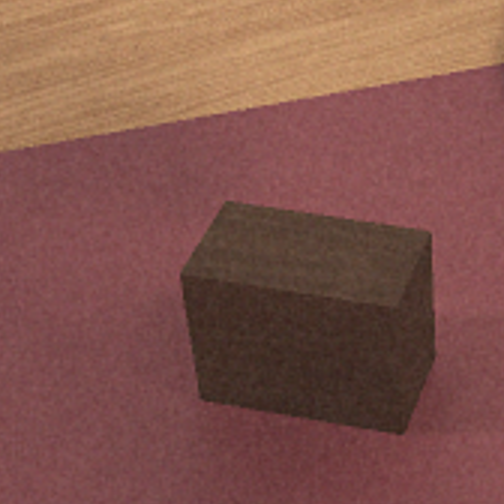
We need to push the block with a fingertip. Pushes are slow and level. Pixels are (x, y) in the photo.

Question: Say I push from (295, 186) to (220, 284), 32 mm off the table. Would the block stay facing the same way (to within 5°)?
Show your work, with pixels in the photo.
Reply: In the photo, it goes mostly down.
The center of mass is at (314, 317). Projected to the push's height, it's at (311, 291).
The push's line passes left of the center of mass.
Pushing down, left of the center of mass, turns it counterclockwise.
Answer: No.
